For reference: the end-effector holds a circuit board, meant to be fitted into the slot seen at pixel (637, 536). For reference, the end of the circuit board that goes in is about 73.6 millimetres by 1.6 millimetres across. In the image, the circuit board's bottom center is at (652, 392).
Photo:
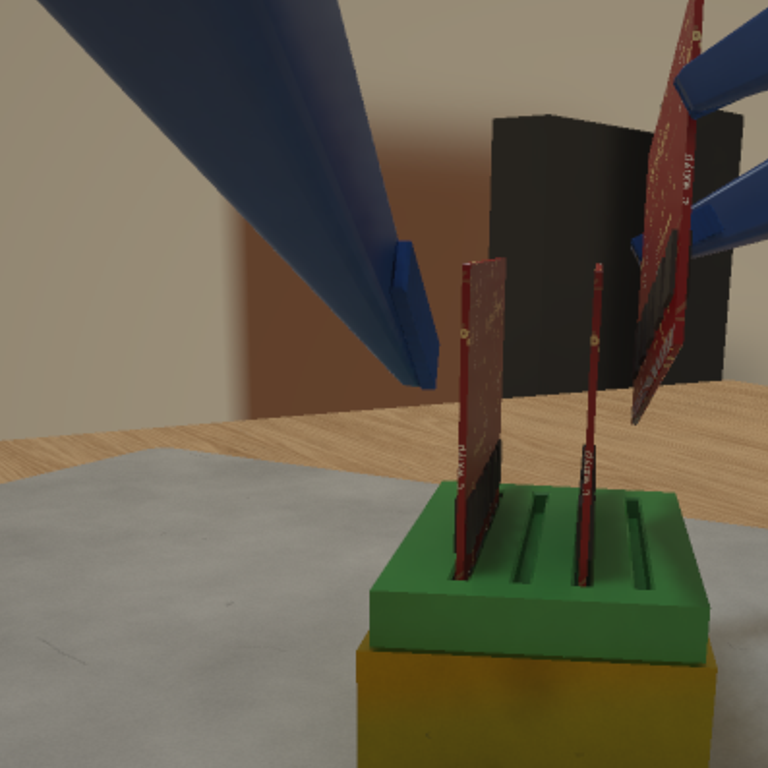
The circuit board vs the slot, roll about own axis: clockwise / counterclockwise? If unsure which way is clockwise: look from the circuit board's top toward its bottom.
counterclockwise
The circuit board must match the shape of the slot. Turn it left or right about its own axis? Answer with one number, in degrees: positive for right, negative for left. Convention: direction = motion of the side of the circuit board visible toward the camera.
-2.5
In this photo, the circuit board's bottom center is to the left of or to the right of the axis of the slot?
right
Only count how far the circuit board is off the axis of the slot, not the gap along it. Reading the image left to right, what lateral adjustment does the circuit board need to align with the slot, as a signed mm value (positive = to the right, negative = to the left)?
-1 mm
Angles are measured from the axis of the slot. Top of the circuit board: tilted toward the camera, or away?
Away
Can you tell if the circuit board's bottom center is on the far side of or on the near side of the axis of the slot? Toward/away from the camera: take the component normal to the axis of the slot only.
near side
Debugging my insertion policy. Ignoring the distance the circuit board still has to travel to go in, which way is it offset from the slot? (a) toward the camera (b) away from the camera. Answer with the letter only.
a
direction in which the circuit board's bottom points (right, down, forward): [-0.07, 0.99, -0.13]
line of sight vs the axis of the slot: 73.5°
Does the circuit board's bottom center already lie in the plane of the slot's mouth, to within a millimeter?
no
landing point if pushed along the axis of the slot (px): (640, 574)
